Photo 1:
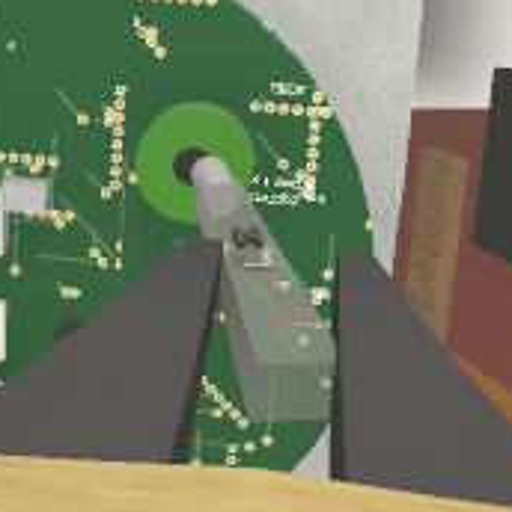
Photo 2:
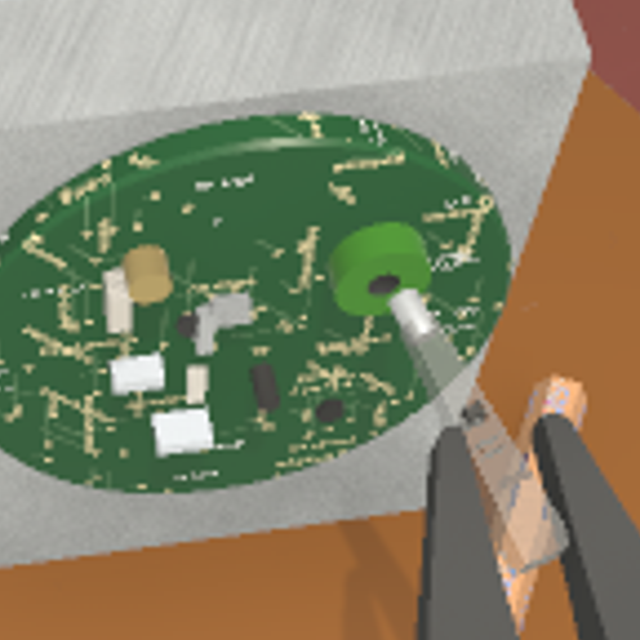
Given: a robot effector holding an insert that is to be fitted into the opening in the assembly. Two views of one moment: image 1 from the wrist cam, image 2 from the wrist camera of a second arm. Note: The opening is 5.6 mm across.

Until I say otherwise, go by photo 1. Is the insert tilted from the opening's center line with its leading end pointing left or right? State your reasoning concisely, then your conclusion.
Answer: Leading end at [209, 172]
50 mm back along its center line: [296, 389]
If it were straight, that would be at [162, 292]
The difference has a component of 131.6 px right
At about 10.2 px/mm, that's 131.6 / 10.2 = 12.9 mm
Its back end leans asin(12.9 / 50) = 15° that way, so its leading end points left
Answer: Left
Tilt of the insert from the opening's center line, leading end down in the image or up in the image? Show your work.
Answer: Leading end at [209, 172]
50 mm back along its center line: [296, 389]
If it were straight, that would be at [162, 292]
The difference has a component of 106.4 px down in the image
At about 9.42 px/mm, that's 106.4 / 9.42 = 11.3 mm
Its back end leans asin(11.3 / 50) = 13° that way, so its leading end points up in the image
Answer: Up
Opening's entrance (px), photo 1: [193, 167]
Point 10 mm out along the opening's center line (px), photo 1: [185, 184]
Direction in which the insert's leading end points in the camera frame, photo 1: [-0.22, -0.44, 0.87]
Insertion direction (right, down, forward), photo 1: [0.04, -0.23, 0.97]
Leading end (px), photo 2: [402, 296]
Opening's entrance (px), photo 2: [383, 285]
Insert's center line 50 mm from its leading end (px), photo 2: [542, 558]
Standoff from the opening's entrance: 2.9 mm
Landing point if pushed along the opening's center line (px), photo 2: [398, 282]
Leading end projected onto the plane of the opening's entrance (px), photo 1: [211, 167]
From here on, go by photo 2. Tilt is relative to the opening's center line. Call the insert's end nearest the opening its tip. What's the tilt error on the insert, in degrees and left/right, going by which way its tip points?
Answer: 11° left
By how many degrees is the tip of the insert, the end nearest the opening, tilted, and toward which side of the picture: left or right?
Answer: 11° to the left
